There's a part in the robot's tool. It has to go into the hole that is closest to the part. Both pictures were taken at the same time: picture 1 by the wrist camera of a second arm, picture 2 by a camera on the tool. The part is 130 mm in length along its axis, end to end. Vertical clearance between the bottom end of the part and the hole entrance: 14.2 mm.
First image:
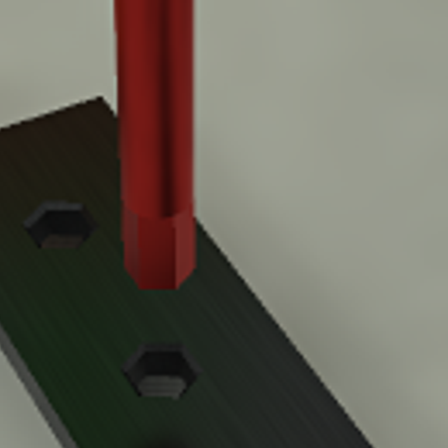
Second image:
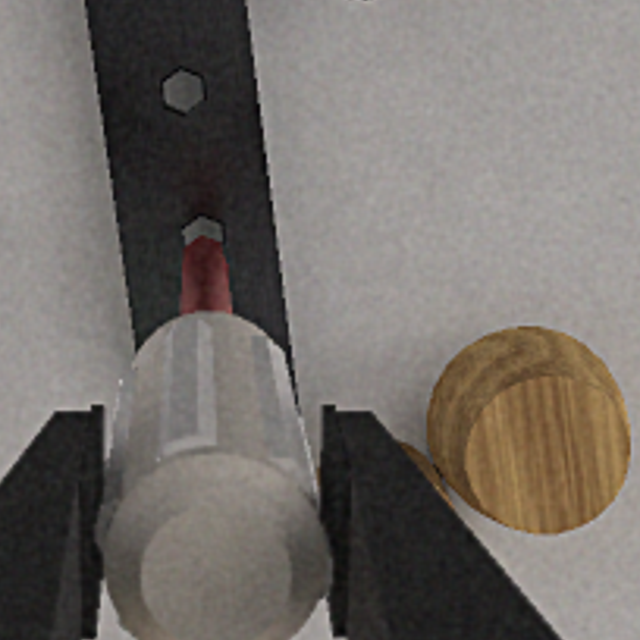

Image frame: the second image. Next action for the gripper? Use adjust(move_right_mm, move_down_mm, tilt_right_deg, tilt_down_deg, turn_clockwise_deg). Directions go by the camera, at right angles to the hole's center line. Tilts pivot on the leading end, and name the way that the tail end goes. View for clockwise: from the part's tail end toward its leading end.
adjust(0.0, -0.1, 0, 0, 0)
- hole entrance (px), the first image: x=161, y=369
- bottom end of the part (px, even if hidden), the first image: x=159, y=270
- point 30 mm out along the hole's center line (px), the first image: x=157, y=144
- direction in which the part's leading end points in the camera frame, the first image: [-0.02, 0.63, 0.77]
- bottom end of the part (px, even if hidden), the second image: x=204, y=255
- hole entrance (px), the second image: x=203, y=238
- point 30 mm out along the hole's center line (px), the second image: x=204, y=275
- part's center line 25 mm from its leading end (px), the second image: x=205, y=288
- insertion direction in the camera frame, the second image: [-0.02, -0.16, 0.99]
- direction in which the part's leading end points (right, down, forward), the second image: [-0.02, -0.16, 0.99]
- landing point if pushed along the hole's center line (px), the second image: x=203, y=238
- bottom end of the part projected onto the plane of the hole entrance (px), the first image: x=161, y=369
